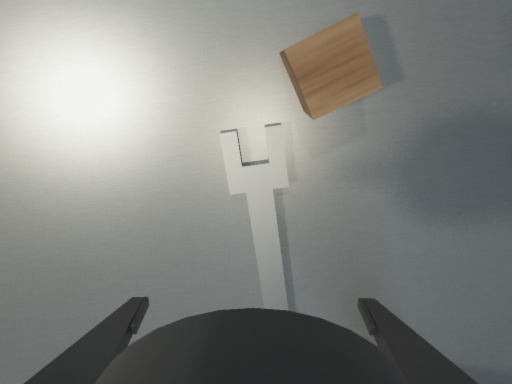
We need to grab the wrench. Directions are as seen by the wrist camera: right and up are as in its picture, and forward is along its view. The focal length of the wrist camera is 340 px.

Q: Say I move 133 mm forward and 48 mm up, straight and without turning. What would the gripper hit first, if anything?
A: Nothing

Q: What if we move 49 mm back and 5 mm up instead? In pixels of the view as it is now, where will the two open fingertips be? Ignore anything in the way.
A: [88, 340] and [415, 342]

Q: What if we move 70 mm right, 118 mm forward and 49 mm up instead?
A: [293, 183] and [404, 184]

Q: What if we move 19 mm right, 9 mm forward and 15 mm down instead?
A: [201, 327] and [395, 328]

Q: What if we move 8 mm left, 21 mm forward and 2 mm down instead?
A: [145, 290] and [325, 291]

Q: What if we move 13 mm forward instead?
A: [158, 291] and [348, 292]
